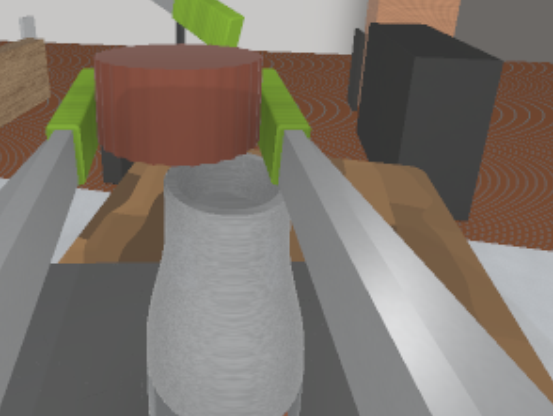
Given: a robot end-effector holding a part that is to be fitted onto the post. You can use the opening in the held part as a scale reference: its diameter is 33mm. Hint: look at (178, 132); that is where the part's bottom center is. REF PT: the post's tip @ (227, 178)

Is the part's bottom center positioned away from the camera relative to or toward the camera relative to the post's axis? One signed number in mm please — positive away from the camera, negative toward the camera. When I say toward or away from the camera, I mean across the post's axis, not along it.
-3

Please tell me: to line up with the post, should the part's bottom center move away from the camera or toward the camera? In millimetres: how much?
away, 3 mm

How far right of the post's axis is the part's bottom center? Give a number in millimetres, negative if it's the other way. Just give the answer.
-12

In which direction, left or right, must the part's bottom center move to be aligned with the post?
right

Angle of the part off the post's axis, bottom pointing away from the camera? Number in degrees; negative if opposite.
-5

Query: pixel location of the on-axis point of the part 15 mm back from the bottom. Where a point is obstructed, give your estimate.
(178, 70)

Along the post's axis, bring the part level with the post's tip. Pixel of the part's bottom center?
(179, 182)
